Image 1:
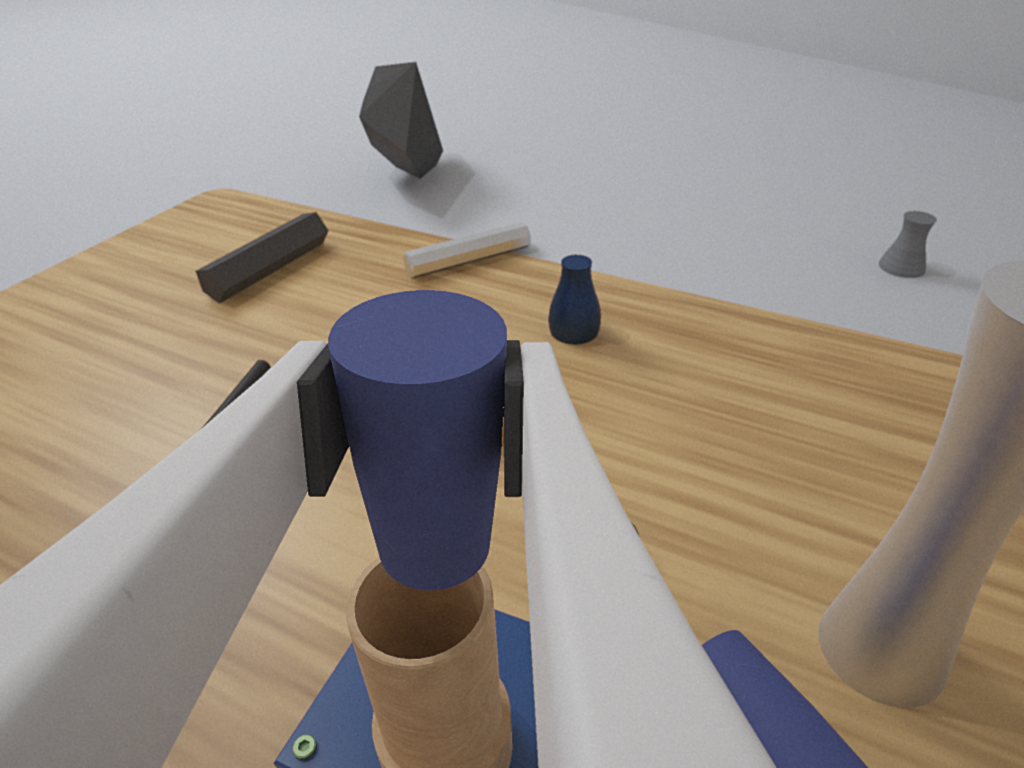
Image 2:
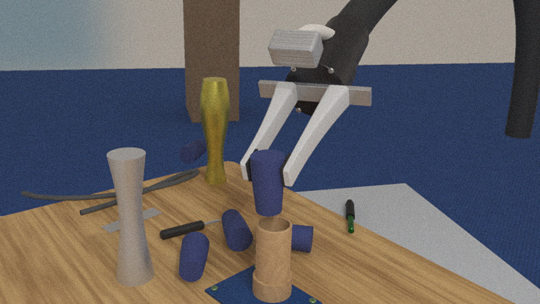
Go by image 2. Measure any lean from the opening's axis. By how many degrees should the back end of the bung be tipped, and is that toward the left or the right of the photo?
3°, toward the right.
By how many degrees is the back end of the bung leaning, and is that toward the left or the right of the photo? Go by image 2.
3°, toward the left.
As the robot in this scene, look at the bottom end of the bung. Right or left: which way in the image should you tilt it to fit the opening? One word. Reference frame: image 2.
left
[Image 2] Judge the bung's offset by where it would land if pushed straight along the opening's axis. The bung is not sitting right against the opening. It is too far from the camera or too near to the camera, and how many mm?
Too near to the camera, by 1 mm.
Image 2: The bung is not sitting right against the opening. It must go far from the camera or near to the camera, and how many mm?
Far from the camera, by 1 mm.
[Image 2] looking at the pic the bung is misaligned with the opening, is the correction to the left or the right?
to the right
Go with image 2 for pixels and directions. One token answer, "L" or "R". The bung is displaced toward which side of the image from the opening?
L
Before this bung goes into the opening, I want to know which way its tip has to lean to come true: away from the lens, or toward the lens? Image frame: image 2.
Toward the lens
